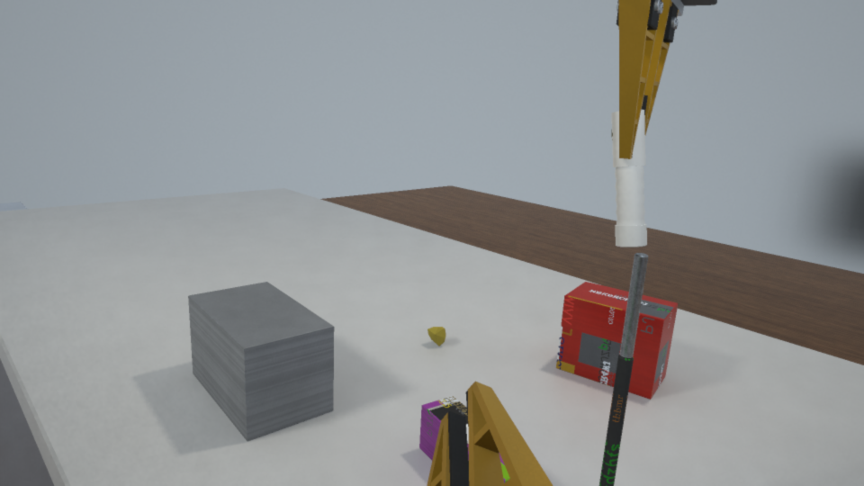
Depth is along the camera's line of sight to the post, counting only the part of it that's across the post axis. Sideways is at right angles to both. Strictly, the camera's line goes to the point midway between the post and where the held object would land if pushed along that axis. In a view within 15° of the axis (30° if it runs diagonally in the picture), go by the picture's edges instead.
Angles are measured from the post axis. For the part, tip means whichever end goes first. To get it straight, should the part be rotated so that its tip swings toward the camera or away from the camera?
Away from the camera
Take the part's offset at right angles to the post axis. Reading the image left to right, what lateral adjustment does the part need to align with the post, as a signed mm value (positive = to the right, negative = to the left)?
+5 mm
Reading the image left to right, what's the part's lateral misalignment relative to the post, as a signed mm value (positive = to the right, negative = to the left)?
-5 mm
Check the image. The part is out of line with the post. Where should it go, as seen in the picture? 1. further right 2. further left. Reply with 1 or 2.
1
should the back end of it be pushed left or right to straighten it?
right
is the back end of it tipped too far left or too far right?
left
